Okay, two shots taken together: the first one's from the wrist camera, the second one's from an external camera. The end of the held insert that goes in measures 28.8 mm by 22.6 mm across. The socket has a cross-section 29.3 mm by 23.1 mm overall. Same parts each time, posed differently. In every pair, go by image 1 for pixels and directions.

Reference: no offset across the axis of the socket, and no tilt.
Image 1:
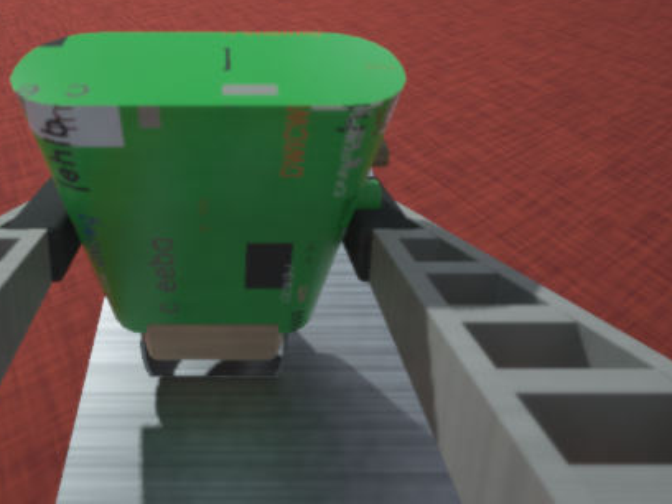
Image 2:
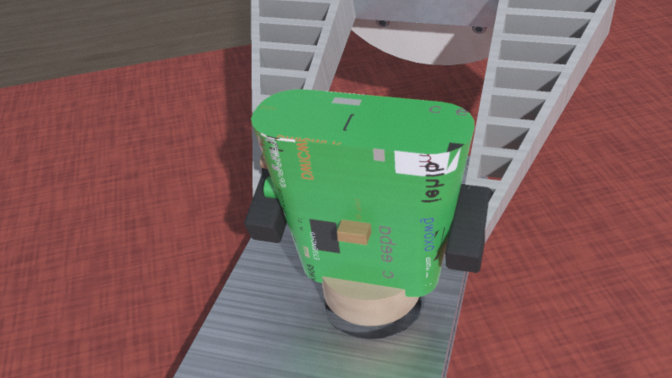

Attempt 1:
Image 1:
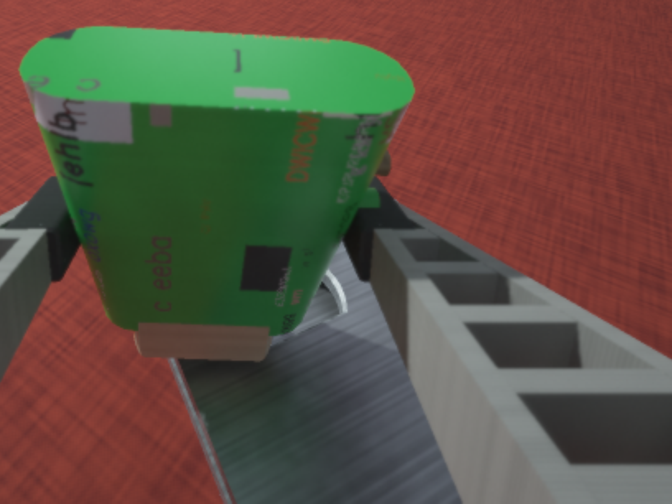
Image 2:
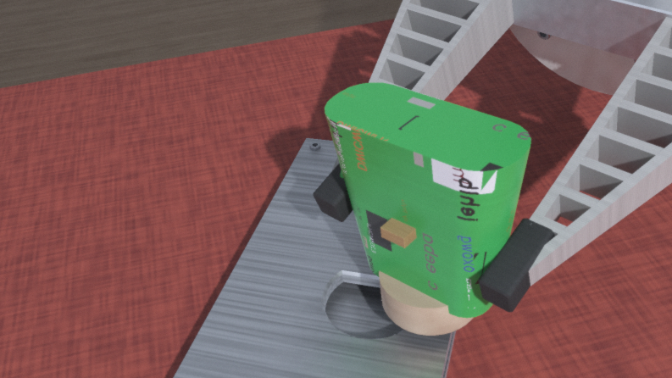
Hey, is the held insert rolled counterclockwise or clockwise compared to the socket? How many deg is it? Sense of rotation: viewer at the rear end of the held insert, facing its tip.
25° clockwise
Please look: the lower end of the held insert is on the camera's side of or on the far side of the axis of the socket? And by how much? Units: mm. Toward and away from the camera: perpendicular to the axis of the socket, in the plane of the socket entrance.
8.7 mm to the camera's side
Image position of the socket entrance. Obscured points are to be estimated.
[276, 300]
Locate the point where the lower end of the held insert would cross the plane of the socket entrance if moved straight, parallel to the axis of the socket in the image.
[204, 332]
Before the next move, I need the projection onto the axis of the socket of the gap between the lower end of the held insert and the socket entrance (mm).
3.3

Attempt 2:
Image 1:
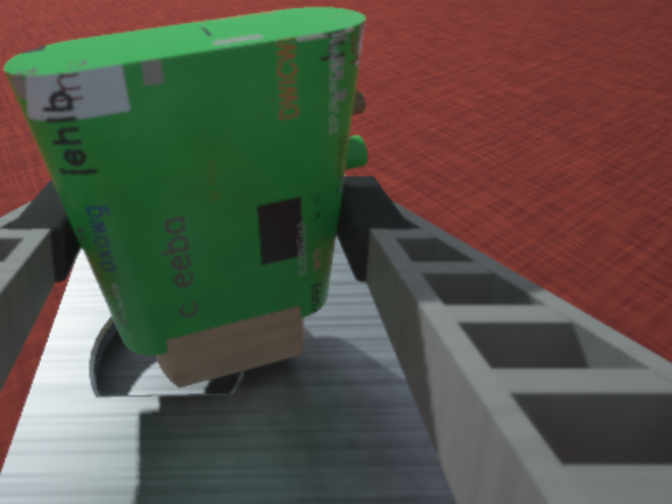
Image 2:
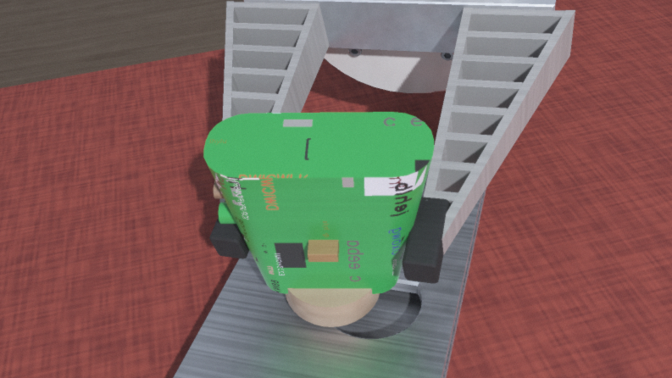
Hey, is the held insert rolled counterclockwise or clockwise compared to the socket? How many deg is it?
14° counterclockwise
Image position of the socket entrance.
[169, 349]
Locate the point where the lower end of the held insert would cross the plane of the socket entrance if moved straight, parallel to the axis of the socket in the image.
[230, 346]
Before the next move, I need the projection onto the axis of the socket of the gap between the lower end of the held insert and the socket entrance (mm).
2.3

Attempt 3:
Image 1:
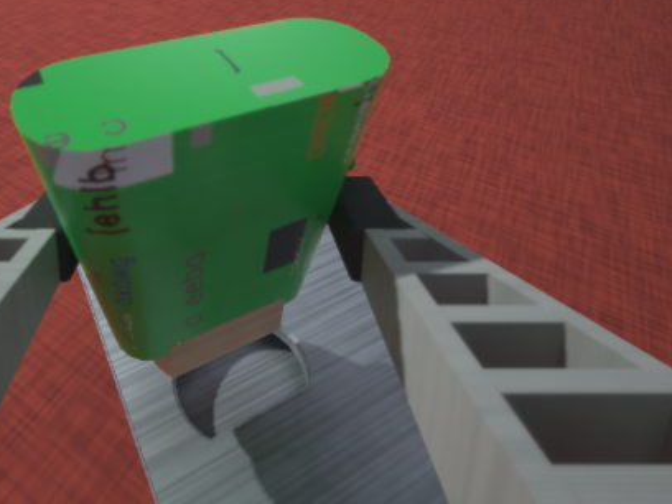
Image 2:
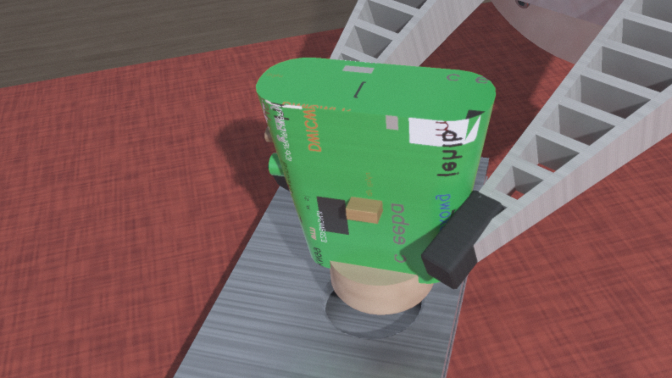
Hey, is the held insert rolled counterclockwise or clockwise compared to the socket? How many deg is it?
1° clockwise
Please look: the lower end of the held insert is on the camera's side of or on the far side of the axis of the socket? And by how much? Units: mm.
2.2 mm to the far side
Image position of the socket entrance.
[242, 372]
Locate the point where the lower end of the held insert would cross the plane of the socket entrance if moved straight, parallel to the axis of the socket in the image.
[210, 361]
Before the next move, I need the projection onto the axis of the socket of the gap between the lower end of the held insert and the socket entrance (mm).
15.4

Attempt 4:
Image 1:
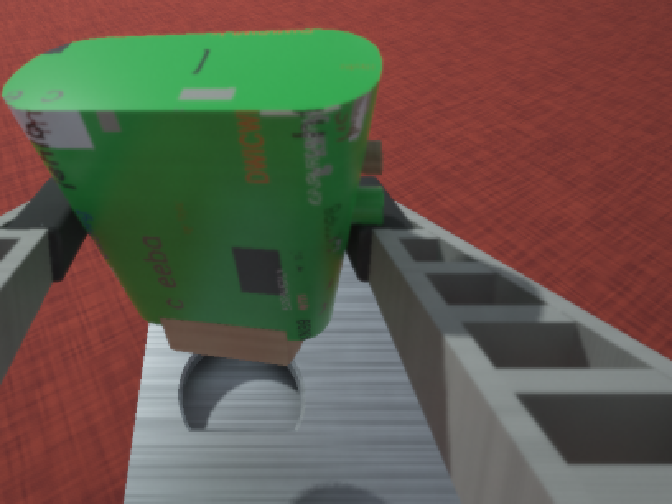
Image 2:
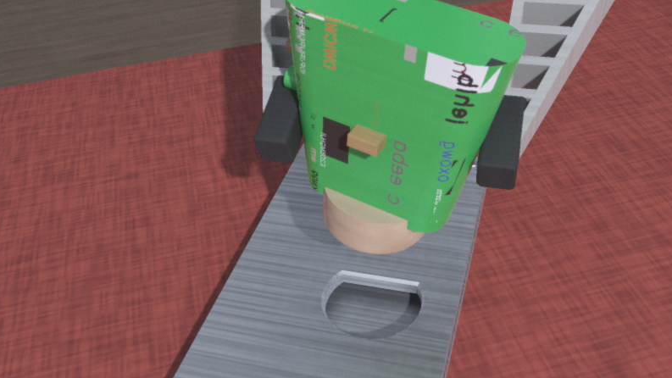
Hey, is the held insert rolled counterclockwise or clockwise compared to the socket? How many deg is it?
12° clockwise
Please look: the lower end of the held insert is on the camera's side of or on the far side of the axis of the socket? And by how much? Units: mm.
2.3 mm to the camera's side
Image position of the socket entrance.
[241, 389]
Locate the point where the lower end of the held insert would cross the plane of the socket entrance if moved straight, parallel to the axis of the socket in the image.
[235, 399]
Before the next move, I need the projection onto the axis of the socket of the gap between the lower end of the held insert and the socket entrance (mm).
30.4
